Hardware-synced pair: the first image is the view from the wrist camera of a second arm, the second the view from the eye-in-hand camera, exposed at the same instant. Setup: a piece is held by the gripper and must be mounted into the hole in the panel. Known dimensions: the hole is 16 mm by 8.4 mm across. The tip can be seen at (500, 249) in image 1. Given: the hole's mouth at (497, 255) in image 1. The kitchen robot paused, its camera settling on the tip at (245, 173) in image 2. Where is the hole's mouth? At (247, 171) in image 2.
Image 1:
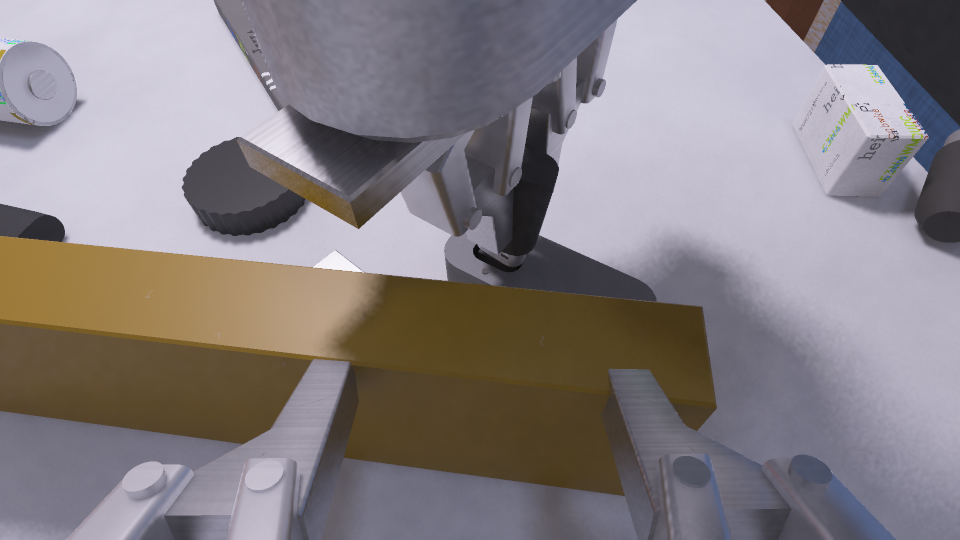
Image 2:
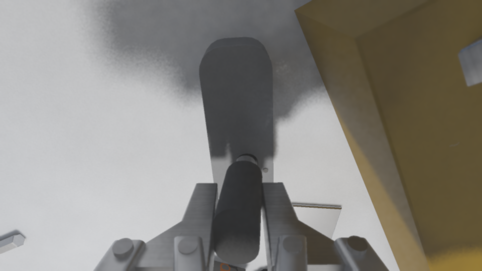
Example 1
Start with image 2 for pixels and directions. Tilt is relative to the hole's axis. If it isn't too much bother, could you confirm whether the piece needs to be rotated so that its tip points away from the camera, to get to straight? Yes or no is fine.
No
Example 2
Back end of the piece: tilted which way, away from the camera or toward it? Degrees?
Toward the camera, 7°
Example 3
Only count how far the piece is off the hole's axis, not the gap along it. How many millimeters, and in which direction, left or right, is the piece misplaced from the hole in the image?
0.7 mm, left
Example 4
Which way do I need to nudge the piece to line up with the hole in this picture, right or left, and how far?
Right, 0.7 mm
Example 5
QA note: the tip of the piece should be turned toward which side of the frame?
Left
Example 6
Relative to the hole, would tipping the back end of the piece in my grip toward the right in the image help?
Yes
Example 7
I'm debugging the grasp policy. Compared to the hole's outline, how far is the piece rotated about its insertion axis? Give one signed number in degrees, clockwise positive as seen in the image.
3°
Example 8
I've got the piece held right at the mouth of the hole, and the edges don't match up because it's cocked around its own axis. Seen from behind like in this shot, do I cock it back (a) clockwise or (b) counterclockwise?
b
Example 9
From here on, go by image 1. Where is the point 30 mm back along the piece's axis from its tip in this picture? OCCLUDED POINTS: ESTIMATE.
(519, 173)
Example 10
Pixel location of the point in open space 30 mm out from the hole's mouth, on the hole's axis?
(498, 181)
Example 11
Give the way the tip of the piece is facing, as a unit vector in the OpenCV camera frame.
[-0.13, 0.61, 0.78]
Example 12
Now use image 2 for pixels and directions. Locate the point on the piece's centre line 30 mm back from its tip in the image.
(237, 226)
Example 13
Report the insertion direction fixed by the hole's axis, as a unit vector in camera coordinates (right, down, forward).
[-0.01, -0.47, 0.88]
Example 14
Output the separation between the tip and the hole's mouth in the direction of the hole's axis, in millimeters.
2.3 mm
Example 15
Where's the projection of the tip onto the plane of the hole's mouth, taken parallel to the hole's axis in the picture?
(245, 170)
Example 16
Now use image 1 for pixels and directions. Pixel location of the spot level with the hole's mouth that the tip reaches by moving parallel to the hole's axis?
(500, 254)
